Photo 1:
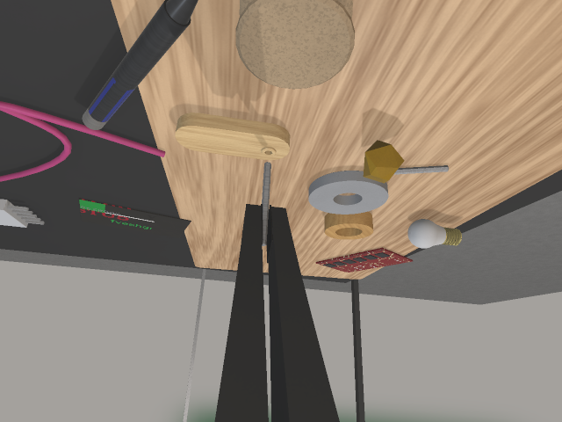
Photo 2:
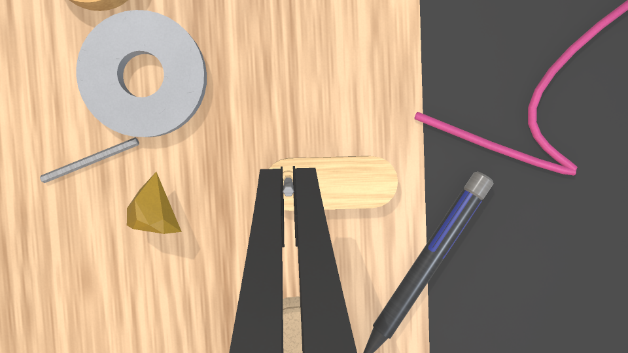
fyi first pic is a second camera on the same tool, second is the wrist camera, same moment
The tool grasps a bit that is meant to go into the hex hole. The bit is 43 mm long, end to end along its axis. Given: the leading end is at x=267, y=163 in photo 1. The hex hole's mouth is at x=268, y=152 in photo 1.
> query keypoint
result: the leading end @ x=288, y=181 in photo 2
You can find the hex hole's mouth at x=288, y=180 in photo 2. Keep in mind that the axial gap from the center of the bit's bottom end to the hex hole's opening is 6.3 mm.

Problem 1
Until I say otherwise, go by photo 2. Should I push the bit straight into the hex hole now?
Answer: Yes. It's lined up and straight, so push it straight in.
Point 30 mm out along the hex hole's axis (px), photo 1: x=265, y=205
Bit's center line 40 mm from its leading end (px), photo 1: x=263, y=238
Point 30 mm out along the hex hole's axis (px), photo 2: x=288, y=186
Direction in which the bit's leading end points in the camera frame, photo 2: [-0.05, -0.06, 1.00]
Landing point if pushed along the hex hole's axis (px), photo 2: x=288, y=180
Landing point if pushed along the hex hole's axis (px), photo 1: x=268, y=152
